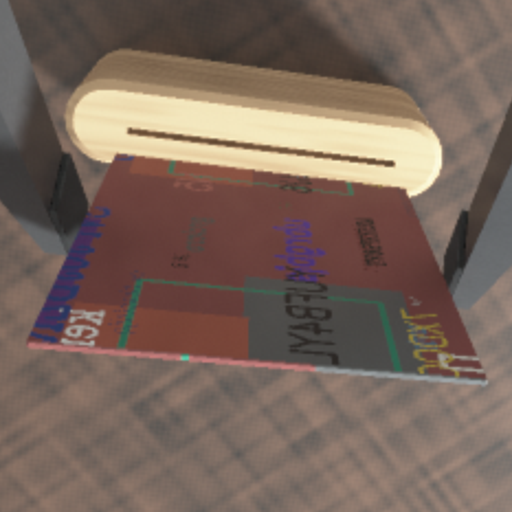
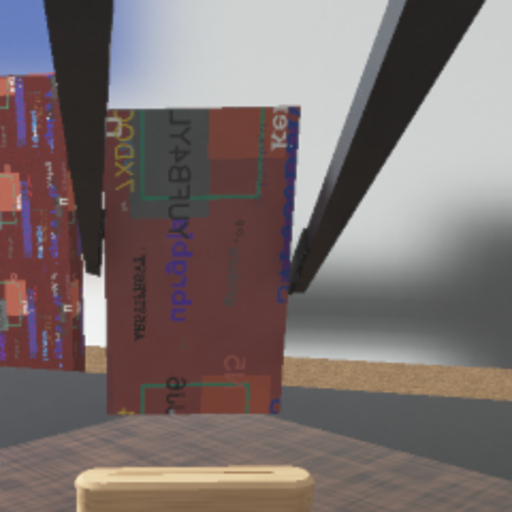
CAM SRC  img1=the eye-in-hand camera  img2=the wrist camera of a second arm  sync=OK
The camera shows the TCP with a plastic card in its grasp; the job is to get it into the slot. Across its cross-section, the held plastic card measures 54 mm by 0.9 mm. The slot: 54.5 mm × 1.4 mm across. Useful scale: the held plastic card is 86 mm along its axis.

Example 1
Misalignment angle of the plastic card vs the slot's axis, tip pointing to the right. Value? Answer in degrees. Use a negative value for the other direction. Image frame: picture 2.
0
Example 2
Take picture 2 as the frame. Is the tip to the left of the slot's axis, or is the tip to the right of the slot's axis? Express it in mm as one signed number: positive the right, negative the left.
0.1
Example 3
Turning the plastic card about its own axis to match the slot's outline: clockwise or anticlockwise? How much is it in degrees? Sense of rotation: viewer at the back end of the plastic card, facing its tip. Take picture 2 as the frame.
0 deg
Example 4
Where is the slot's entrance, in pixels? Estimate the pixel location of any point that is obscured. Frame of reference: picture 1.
(264, 148)
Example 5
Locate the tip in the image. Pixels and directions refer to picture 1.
(264, 172)
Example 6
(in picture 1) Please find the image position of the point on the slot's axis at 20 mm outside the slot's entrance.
(264, 173)
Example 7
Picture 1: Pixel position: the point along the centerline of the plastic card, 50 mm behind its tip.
(265, 262)
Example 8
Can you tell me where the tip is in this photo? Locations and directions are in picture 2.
(193, 414)
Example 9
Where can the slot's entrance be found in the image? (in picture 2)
(191, 473)
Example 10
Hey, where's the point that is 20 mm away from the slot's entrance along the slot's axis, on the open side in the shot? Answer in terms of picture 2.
(193, 413)
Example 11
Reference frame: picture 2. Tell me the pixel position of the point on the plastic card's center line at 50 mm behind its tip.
(197, 246)
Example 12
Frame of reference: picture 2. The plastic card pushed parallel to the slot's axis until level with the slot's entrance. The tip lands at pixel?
(191, 473)
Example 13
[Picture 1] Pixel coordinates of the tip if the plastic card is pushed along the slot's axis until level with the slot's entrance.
(264, 148)
